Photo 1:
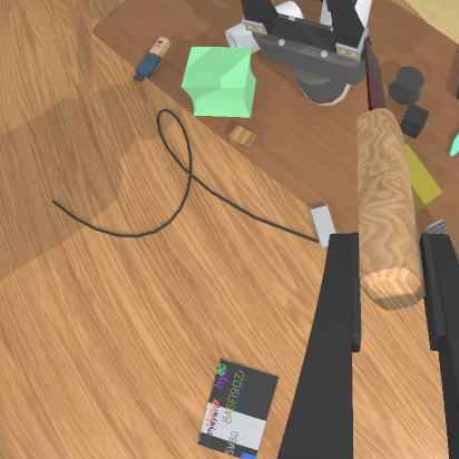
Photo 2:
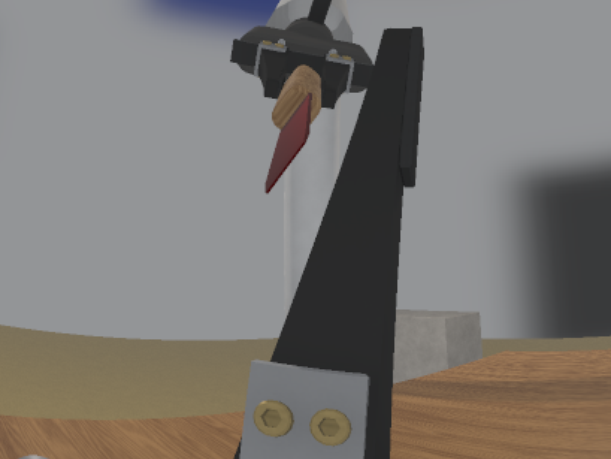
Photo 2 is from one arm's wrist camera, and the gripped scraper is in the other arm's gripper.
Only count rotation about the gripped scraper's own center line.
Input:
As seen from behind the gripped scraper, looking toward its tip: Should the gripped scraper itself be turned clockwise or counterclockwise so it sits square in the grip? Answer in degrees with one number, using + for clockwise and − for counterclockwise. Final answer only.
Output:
27

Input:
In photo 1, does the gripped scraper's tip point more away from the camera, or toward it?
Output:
Away

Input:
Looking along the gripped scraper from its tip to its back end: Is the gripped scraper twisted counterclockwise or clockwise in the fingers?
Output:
Clockwise

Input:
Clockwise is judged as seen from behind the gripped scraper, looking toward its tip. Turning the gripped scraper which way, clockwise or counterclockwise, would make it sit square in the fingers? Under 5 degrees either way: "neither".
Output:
Clockwise

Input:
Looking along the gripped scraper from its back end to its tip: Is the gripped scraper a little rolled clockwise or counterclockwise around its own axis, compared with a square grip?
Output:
Counterclockwise
